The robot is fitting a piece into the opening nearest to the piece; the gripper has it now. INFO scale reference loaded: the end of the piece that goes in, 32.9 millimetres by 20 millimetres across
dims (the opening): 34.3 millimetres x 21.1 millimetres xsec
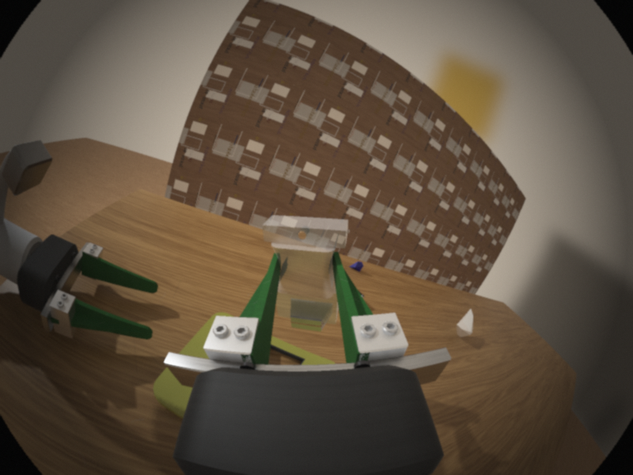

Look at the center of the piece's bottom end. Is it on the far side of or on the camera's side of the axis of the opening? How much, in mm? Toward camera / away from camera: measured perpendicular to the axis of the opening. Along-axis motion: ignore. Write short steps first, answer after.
Tip at [309, 320], opening at [284, 360]
Gap along the axis ≈ 52.8 mm
Pushed straight in, it lands at [286, 359]
Its miss has a component of 1.3 px away from the camera
Scale that way ≈ 0.81 px/mm
Offset = 1.3 / 0.81 = 1.6 mm
Answer: Far side, 1.6 mm

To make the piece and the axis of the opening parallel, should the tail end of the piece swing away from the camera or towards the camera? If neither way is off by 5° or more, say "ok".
Away

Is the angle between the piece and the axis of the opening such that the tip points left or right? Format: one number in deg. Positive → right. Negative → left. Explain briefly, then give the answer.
Tip at [309, 320]
50 mm back along its center line: [307, 266]
If it were straight, that would be at [338, 267]
The difference has a component of 27.5 px left
At about 1.54 px/mm, that's 27.5 / 1.54 = 17.9 mm
Its tail end leans asin(17.9 / 50) = 21° that way, so its tip points right
Answer: 21

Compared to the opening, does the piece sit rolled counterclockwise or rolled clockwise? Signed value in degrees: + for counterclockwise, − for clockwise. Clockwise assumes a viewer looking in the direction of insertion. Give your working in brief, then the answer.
Across its tip, its midline runs from [289, 317] to [328, 323]
Matched to the opening, that would run from [289, 317] to [329, 322]
So it's rolled about 1° clockwise
Answer: -1
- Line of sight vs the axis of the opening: 41°
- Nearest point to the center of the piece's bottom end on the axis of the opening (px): [306, 320]
